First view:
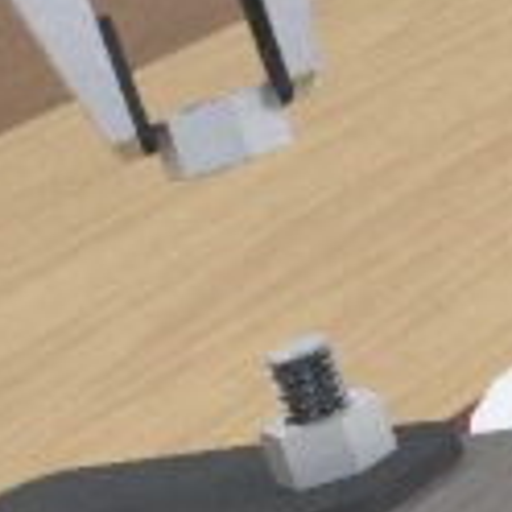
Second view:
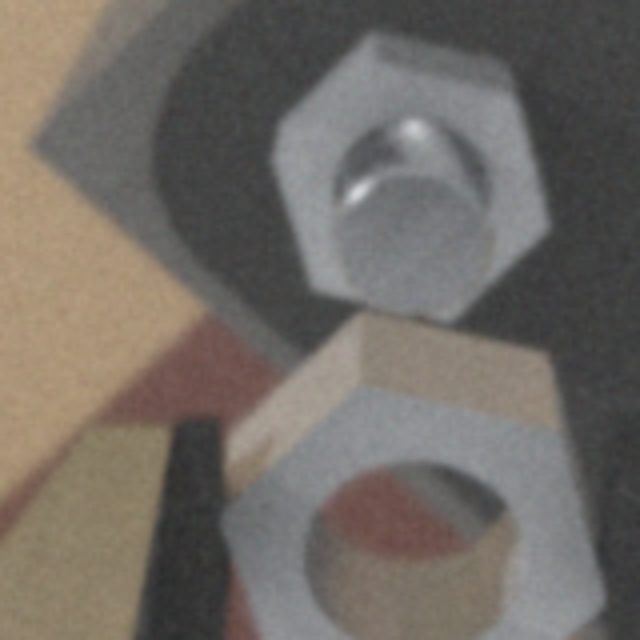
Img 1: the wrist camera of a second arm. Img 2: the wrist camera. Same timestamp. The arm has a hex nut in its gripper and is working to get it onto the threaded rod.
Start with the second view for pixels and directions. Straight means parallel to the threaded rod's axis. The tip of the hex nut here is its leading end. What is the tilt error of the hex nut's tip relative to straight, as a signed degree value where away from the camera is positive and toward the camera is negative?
-3°

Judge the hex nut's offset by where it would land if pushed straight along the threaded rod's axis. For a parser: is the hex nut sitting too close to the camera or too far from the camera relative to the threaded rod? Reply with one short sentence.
It is too far from the camera.

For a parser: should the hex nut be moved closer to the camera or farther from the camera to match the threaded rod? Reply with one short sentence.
It should be moved closer to the camera.

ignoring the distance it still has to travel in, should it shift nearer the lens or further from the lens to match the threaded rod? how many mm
nearer the lens, 2.1 mm
